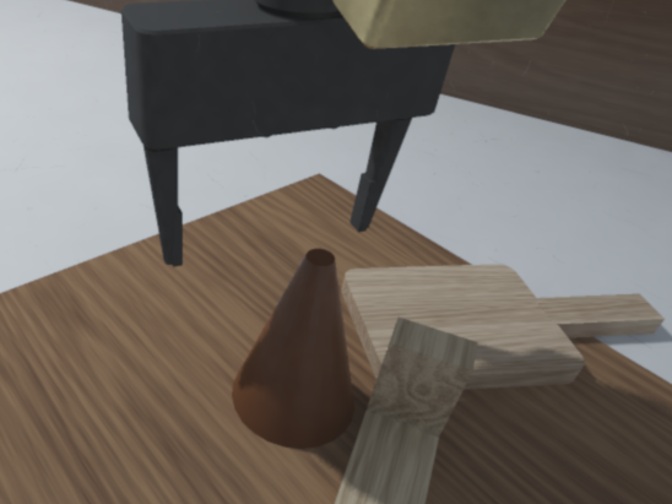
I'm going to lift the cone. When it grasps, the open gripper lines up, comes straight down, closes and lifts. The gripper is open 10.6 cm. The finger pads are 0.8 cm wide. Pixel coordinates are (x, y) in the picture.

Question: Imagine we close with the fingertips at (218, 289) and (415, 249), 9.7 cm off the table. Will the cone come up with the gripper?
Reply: Yes.
